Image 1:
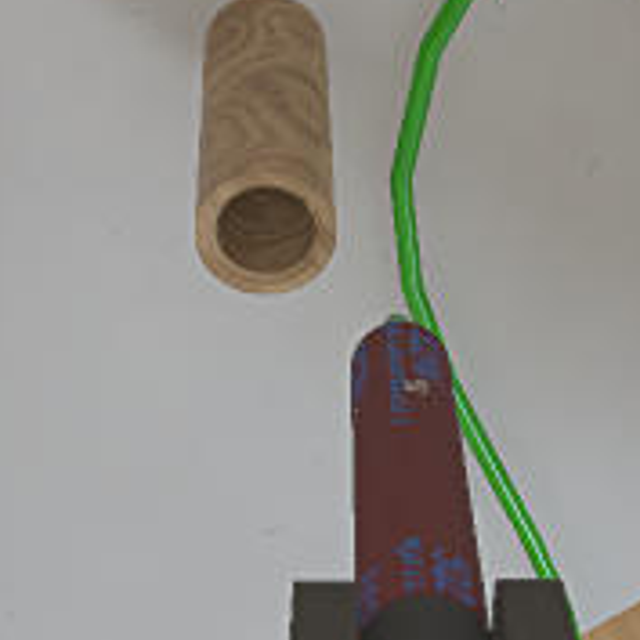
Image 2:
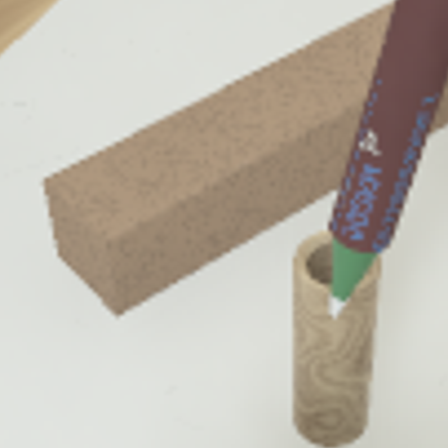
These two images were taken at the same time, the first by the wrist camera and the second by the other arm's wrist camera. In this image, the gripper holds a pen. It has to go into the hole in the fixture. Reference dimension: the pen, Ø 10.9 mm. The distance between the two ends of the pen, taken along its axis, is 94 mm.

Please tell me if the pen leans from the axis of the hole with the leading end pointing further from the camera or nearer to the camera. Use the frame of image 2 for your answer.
nearer

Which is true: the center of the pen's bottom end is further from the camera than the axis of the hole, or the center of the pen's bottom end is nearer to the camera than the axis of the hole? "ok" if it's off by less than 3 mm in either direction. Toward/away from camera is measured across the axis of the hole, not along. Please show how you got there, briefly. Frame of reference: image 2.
Image 2: leading end at (334, 314), hole at (337, 260)
Image 1: leading end at (395, 314), hole at (265, 235)
Let g be the gap along the axis, d the offset away from image 2's camera, and s the offset to the right in image 2
s ≈ -0.2 mm
In image 2 it looks -9.5 mm out along the axis: 0.69 g + 0.72 d = -9.5
In image 1 it looks 9.3 mm out along the axis: 0.51 g - 0.4 d - 0.76 s = 9.3
Solving: g = 4.3 mm, d = -17.3 mm
Answer: nearer

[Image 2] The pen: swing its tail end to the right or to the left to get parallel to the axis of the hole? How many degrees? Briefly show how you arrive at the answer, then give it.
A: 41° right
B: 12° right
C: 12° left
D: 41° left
Leading end at (334, 314)
50 mm back along its center line: (413, 67)
If it were straight, that would be at (344, 87)
The difference has a component of 69.3 px to the right
At about 6.79 px/mm, that's 69.3 / 6.79 = 10.2 mm
Its tail end leans asin(10.2 / 50) = 12° that way, so its leading end points to the left
Answer: C

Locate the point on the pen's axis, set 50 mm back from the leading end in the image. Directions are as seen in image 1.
(410, 480)

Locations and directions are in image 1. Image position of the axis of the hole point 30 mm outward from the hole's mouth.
(266, 381)

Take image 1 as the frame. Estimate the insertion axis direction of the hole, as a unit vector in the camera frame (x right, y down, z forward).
[-0.05, -0.57, 0.82]

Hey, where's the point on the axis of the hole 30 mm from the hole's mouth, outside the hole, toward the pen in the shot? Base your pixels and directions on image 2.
(343, 137)

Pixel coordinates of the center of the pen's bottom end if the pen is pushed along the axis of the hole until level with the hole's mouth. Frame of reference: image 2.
(333, 330)

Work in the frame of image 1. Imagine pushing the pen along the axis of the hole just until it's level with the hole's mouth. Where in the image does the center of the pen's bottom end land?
(393, 295)

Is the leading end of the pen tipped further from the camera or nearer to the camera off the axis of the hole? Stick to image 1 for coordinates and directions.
further
